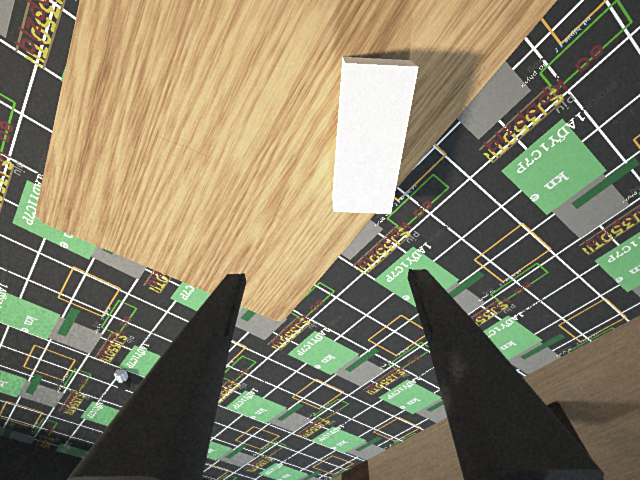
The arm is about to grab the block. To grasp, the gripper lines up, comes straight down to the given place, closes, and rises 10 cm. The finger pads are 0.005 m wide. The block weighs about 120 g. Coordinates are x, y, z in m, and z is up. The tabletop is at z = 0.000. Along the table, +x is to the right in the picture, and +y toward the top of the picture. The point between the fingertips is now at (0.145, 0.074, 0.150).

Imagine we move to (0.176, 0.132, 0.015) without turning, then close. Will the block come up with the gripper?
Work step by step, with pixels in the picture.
Open fingertips: (315, 80) and (425, 76)
Their height above the table: 0.015 m
Way in: clear.
The fingers overlap it by 0.012 m from their tips.
Width at the pads: 0.046 m
Once gripped, the pads press on it head-on.
Weight: about 120 g
Center of mass: (368, 141), 0.044 m horizontally from the middle of where it's gripped
The pads can hold that.
Answer: Yes.

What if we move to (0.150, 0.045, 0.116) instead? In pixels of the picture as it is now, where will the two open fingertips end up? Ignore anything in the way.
(269, 275) and (396, 272)

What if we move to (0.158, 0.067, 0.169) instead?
(271, 319) and (445, 315)

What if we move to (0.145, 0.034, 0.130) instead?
(260, 307) and (390, 304)

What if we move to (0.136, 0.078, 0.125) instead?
(236, 238) and (382, 235)

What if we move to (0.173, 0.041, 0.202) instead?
(305, 427) and (496, 424)

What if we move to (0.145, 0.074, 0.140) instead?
(249, 263) and (403, 259)

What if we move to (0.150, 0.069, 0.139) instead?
(262, 269) and (413, 265)

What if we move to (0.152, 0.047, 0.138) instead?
(270, 300) and (409, 297)
